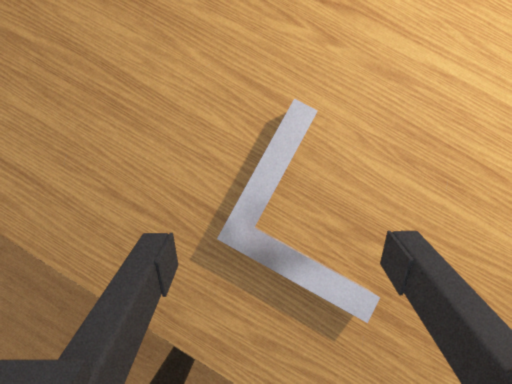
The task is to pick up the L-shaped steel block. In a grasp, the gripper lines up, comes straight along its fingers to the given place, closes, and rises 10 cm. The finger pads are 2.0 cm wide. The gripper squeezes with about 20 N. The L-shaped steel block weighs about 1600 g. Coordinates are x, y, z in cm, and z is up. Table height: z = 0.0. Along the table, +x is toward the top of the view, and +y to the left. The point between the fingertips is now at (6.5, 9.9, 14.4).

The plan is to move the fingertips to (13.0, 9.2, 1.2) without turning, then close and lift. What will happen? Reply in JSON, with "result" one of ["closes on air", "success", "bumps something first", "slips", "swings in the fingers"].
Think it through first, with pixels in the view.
Open fingertips: (224, 166) and (327, 165)
Their height above the table: 1.2 cm
Way in: clear.
The fingers overlap it by 2.5 cm from their tips.
Width at the pads: 4.5 cm
Once gripped, the pads press on it about 30° from head-on.
Weight: about 1600 g
Center of mass: (285, 219)
That's more twist than the pads can resist.
Answer: {"result": "swings in the fingers"}
